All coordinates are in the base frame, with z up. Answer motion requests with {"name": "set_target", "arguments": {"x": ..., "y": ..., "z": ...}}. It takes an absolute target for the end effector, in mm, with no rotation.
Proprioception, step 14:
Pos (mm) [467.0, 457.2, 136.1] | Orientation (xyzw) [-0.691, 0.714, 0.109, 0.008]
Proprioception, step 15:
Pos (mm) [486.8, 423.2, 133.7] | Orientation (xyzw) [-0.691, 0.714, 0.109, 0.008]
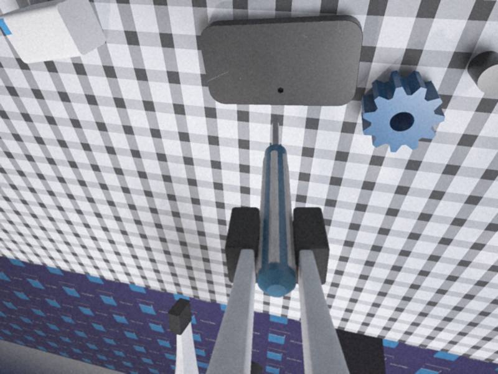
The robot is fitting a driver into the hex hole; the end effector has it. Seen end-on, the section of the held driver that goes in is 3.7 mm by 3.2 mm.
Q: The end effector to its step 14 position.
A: {"name": "set_target", "arguments": {"x": 467.0, "y": 457.2, "z": 136.1}}
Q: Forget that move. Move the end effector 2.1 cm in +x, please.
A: {"name": "set_target", "arguments": {"x": 507.8, "y": 423.2, "z": 133.7}}
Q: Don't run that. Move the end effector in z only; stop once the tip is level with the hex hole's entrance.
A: {"name": "set_target", "arguments": {"x": 486.8, "y": 423.2, "z": 102.3}}
